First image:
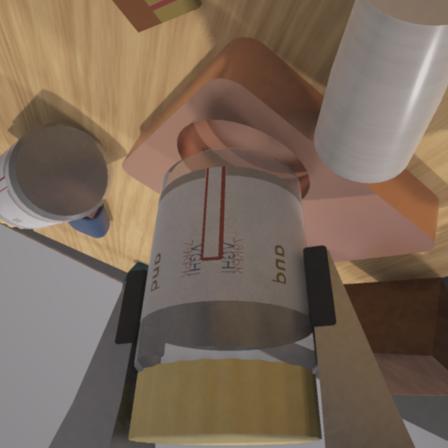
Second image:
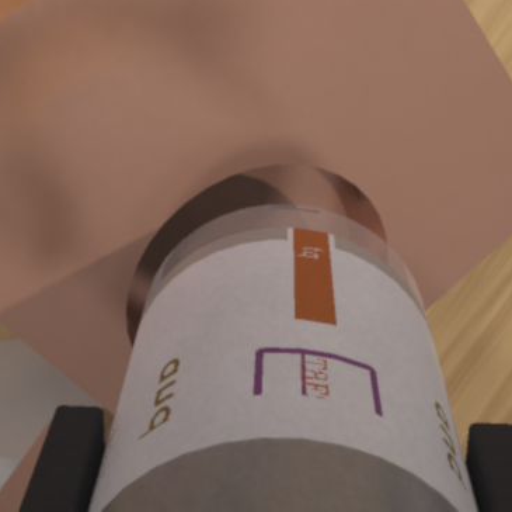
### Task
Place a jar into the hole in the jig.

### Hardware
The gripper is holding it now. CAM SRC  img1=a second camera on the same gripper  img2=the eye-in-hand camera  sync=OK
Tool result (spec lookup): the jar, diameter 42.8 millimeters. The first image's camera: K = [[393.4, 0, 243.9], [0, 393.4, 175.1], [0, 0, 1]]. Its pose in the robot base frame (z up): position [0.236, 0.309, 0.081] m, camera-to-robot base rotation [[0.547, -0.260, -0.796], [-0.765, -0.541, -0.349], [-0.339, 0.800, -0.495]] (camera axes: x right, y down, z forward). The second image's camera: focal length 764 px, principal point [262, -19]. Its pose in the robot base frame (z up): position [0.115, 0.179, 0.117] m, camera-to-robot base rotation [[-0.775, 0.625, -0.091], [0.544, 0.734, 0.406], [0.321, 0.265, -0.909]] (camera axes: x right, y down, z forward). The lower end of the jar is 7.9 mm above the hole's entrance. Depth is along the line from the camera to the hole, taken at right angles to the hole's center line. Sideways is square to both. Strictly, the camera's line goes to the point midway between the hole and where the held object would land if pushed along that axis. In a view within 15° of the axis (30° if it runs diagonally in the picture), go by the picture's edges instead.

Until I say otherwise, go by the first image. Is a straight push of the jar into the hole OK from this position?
No. Swing the jar's tail end 18° left and 10° away from the camera, pivoting on its leading end. Then slide it straight in.
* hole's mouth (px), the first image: [241, 168]
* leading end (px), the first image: [231, 188]
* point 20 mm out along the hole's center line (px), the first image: [218, 221]
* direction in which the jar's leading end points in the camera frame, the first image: [0.00, -0.80, 0.60]
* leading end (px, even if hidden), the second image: [283, 321]
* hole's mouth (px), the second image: [264, 289]
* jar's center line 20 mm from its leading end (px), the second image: [283, 426]
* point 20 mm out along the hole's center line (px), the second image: [310, 379]
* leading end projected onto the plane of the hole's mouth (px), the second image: [267, 289]
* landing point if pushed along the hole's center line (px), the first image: [239, 168]
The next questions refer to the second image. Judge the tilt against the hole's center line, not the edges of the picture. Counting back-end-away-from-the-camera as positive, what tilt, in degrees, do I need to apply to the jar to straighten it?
10 degrees
